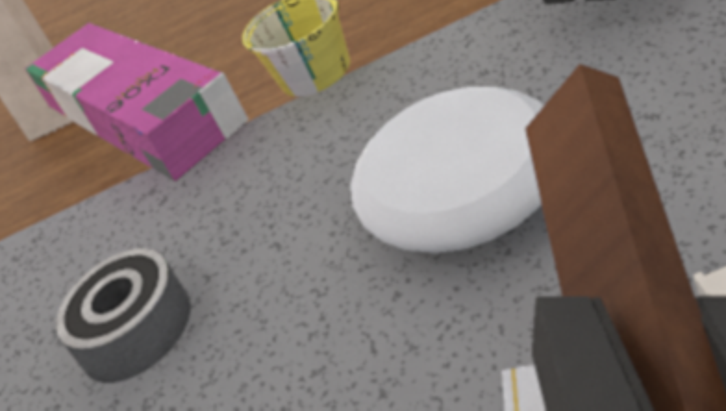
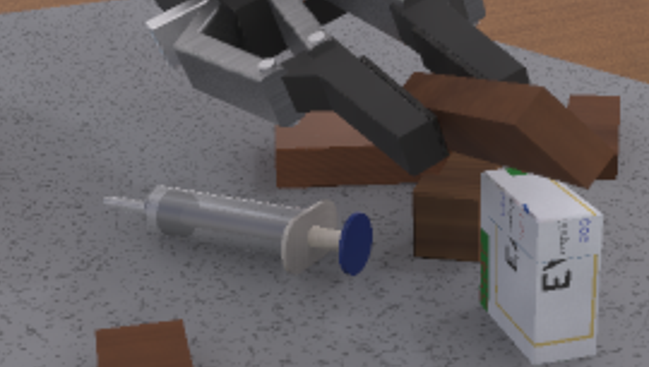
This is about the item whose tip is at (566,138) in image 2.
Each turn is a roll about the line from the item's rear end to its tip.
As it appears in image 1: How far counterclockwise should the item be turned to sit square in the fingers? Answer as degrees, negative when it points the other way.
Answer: 24
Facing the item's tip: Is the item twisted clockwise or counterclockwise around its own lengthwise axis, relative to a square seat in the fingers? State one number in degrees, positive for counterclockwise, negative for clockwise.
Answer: 24
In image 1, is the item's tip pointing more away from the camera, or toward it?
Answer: away
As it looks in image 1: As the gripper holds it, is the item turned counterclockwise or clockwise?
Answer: clockwise
